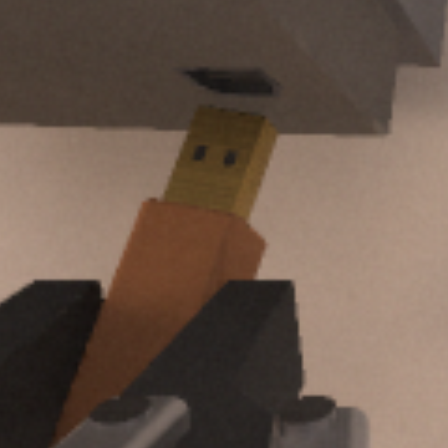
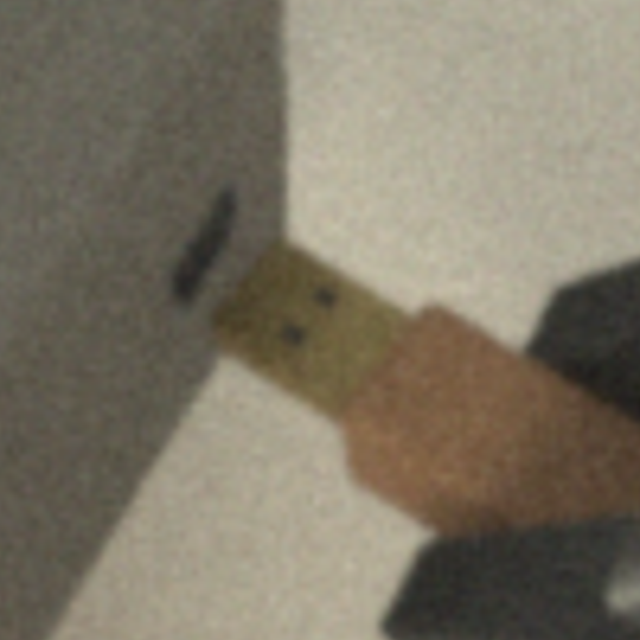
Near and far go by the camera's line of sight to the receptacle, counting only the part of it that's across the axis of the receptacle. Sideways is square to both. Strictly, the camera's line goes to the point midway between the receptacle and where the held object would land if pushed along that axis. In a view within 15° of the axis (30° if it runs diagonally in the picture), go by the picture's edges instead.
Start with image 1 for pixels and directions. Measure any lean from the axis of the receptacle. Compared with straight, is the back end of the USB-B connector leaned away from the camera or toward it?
Toward the camera

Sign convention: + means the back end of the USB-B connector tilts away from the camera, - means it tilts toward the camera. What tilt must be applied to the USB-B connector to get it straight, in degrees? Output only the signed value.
+2

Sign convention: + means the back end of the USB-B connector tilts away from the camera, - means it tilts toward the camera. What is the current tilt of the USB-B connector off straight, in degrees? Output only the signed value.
-2

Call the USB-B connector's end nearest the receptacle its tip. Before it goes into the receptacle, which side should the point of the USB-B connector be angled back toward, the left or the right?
It should be angled back toward the left.

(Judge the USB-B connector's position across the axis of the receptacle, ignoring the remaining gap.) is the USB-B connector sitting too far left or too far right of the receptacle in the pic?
too far right

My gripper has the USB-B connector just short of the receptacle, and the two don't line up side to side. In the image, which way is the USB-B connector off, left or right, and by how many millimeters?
Right, 1.7 mm

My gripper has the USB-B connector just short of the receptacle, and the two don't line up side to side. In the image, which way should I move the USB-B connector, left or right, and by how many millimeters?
Left, 1.7 mm

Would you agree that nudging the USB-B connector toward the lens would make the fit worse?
No

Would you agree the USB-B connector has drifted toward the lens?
No
